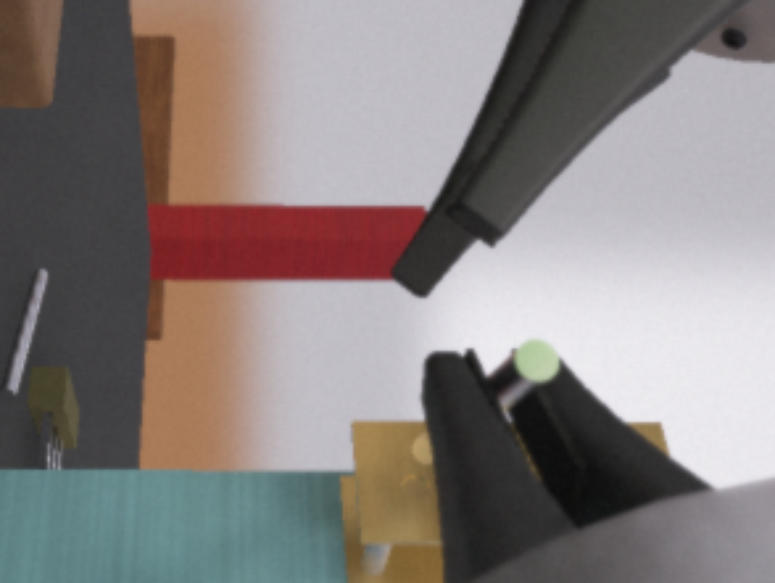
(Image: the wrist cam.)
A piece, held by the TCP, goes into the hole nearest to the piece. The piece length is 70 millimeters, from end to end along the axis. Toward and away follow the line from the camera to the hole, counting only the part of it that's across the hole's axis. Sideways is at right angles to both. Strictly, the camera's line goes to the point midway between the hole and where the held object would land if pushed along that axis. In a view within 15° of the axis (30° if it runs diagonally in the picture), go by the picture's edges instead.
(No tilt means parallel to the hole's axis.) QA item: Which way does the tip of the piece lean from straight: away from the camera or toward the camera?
The tip leans 18° away from the camera.

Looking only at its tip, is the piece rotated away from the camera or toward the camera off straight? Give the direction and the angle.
Away from the camera, 18°

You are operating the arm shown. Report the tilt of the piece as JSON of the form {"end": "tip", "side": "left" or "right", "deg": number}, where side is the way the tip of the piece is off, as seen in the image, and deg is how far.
{"end": "tip", "side": "left", "deg": 7}

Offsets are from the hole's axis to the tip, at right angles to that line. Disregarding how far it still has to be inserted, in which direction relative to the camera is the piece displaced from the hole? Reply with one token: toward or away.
away
